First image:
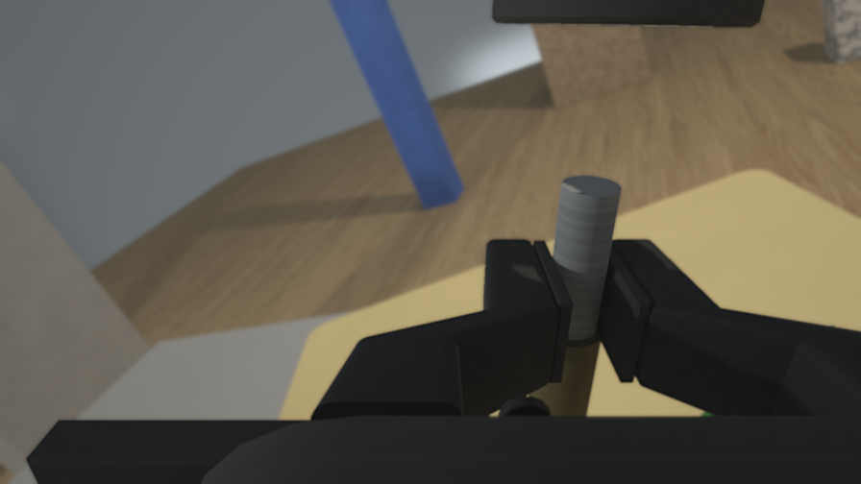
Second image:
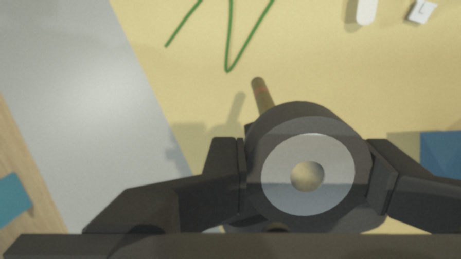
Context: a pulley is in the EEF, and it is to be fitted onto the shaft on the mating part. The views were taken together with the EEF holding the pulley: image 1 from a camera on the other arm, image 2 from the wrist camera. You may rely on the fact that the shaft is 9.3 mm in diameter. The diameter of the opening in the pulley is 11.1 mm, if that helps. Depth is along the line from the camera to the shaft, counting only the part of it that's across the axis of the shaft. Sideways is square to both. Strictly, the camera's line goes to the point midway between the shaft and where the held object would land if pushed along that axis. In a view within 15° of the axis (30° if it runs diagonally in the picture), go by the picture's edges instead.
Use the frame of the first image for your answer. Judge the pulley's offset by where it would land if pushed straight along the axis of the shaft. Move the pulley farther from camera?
No

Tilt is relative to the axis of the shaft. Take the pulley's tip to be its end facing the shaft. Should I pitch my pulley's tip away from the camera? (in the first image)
Yes.

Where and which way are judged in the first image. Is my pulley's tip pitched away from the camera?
No.
